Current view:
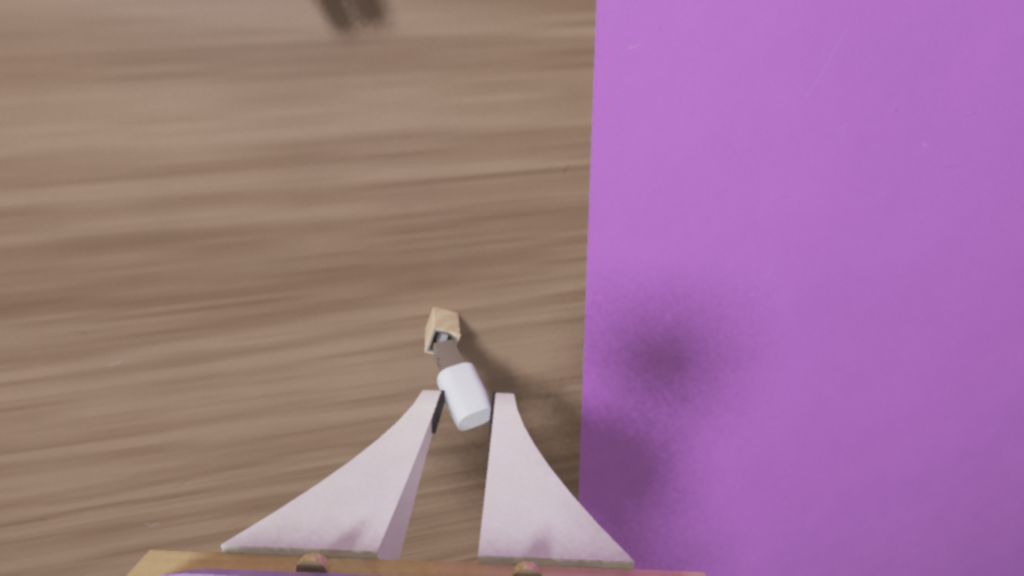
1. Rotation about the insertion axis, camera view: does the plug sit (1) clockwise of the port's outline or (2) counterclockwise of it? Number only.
2
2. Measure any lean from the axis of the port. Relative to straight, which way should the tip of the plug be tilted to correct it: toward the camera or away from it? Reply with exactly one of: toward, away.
away
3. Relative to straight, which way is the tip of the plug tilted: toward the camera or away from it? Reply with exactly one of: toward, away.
toward
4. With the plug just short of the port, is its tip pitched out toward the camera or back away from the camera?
Out toward the camera
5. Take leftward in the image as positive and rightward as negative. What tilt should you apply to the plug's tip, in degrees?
-18°
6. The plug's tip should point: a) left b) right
b
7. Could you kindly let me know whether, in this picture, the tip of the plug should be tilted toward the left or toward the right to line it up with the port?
The tip should be tilted toward the right.
